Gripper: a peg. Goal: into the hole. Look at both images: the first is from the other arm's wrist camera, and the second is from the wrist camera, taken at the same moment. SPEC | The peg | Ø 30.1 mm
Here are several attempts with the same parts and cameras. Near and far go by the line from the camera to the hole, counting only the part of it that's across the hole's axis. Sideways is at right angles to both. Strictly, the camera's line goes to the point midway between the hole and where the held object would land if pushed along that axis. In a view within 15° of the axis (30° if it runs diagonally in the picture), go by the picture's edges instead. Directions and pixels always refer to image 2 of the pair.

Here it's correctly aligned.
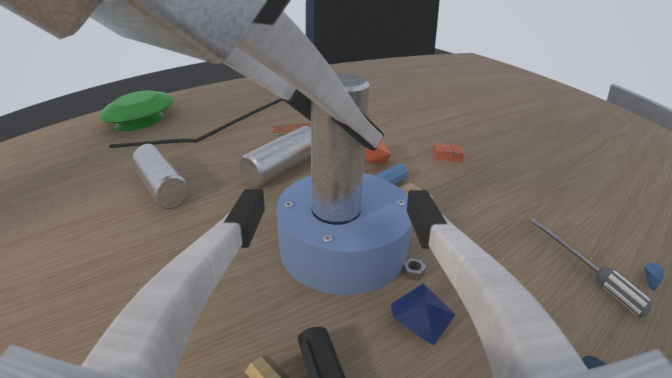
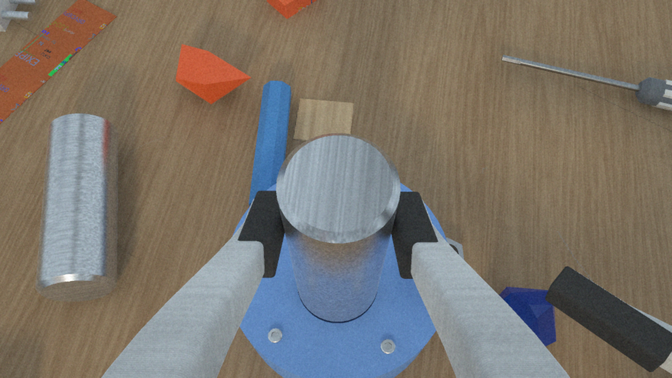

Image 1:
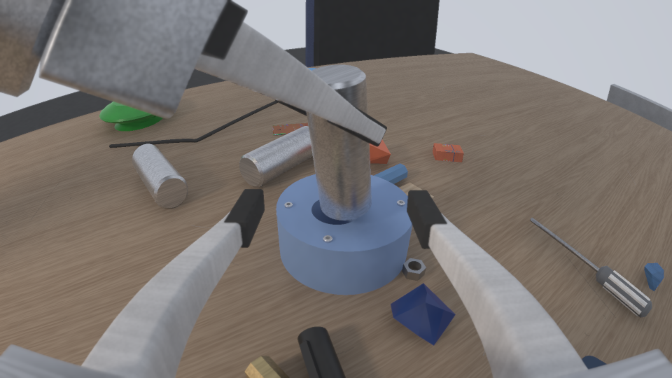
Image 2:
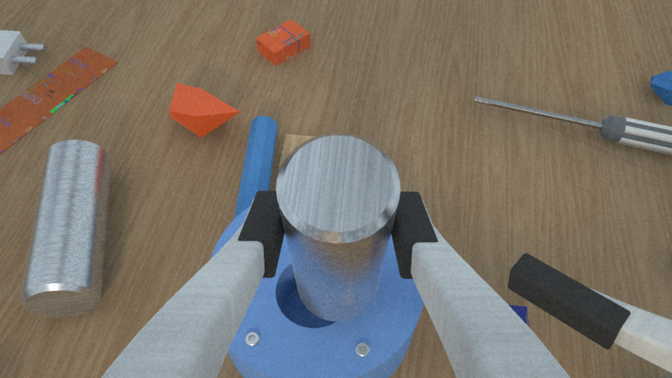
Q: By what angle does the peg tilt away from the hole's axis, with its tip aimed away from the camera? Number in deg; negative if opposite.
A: 8

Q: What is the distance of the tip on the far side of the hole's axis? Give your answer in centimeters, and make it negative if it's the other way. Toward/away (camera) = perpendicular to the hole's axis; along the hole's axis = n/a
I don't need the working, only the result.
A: -0.07

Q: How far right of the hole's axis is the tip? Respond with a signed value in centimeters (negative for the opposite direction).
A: 0.87

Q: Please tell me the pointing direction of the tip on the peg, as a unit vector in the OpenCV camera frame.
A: [0.00, 0.45, 0.89]

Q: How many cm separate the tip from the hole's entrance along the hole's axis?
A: 0.79 cm

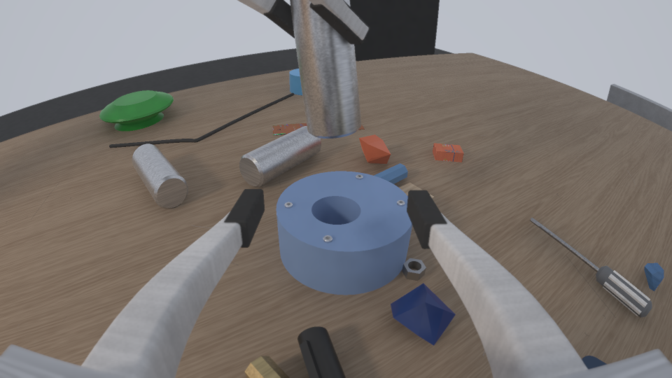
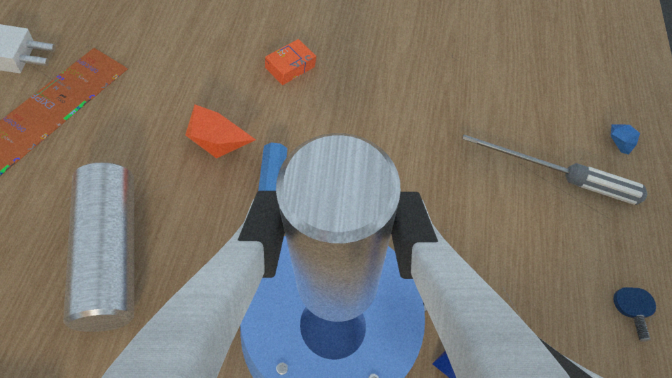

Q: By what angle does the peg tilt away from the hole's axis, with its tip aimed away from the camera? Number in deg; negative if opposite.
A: 6

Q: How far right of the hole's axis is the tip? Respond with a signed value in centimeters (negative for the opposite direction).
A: -0.58

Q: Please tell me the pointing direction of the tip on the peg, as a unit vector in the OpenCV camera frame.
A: [0.00, 0.45, 0.89]

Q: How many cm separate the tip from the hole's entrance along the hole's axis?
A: 5.02 cm

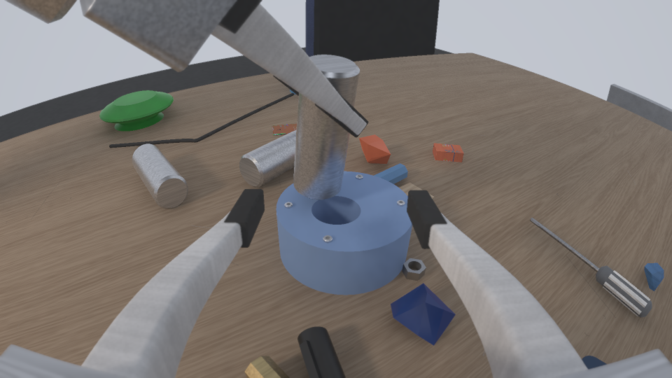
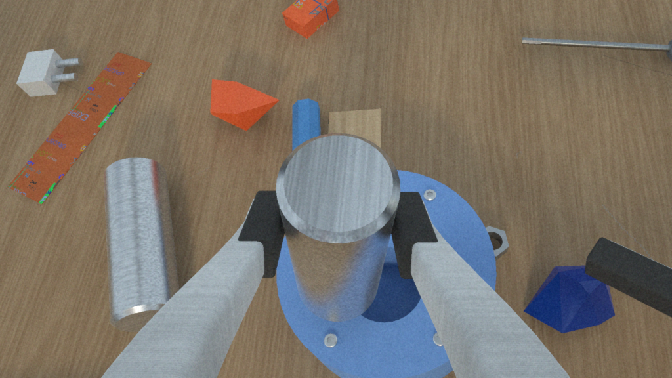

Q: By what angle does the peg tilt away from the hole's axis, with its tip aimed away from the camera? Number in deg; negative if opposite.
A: 3

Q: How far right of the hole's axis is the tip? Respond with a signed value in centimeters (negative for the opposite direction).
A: -1.64

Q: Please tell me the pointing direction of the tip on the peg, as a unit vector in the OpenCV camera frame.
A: [0.00, 0.45, 0.89]

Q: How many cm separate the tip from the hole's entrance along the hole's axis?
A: 0.95 cm
